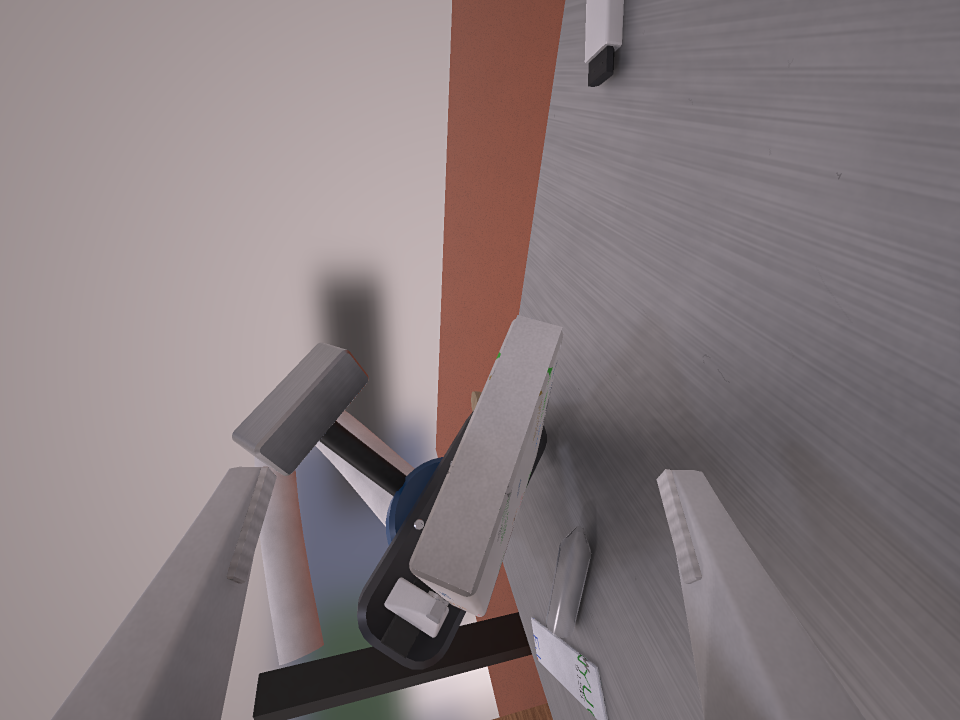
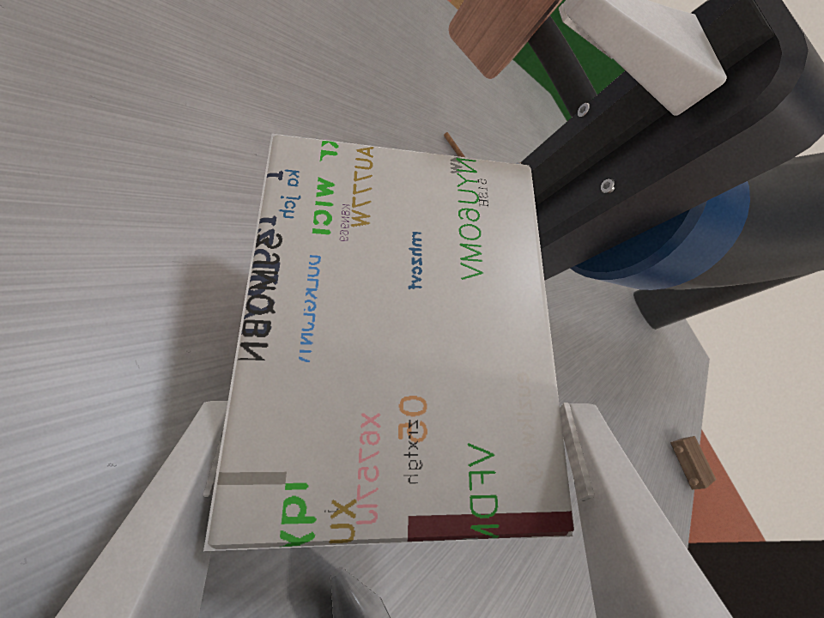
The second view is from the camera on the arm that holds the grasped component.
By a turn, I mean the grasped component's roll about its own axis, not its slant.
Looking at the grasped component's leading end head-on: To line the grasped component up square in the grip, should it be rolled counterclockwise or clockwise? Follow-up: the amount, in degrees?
8 deg clockwise

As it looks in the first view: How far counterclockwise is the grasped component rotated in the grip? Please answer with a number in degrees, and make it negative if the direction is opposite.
8
